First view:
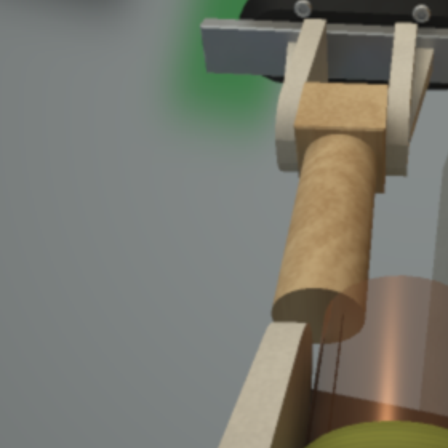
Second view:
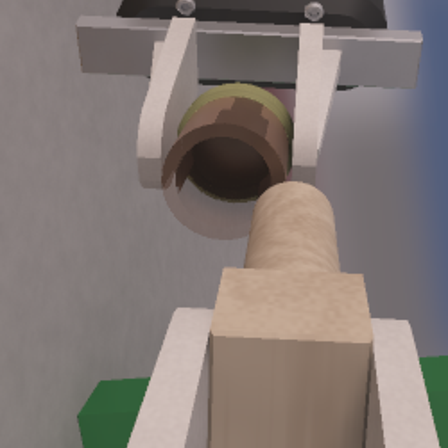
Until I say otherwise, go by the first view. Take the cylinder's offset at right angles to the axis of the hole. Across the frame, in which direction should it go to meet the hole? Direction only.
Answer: right
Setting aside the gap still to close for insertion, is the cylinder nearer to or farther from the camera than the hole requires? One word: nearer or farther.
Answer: farther
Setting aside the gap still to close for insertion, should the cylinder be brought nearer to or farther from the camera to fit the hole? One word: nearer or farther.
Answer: nearer
